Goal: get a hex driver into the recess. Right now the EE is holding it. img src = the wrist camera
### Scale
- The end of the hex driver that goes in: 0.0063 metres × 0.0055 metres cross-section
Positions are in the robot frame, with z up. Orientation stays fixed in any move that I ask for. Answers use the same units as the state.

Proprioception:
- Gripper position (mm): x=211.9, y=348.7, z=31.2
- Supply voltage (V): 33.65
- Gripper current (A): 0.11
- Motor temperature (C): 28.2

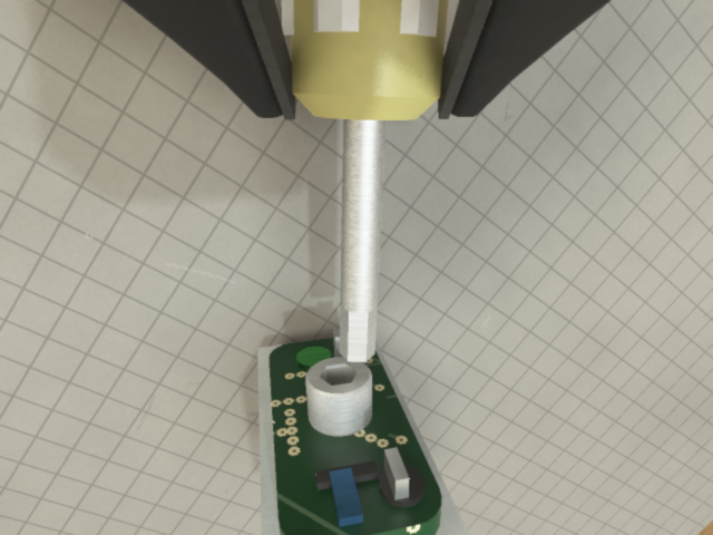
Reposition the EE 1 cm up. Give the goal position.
x=211.9, y=348.7, z=41.2
